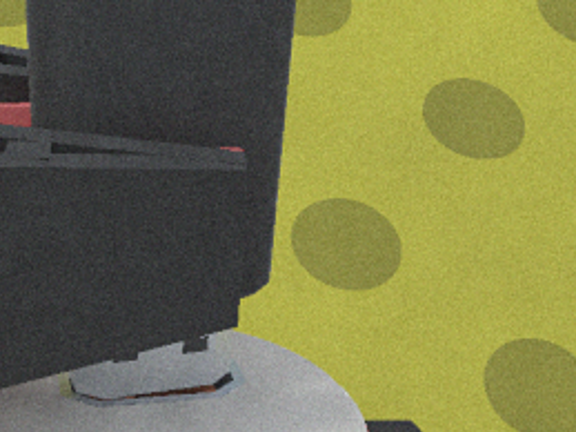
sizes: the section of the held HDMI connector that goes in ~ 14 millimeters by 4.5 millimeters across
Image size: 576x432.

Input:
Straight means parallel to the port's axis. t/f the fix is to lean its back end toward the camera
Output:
false
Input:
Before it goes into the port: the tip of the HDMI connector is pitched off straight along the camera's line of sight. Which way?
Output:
Away from the lens
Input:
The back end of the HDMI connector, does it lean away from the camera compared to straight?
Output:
No
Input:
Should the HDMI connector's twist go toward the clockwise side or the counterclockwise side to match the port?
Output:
clockwise
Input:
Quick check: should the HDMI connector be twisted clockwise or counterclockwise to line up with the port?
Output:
clockwise
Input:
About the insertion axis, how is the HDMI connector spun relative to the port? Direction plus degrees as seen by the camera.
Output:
CCW 6.6°
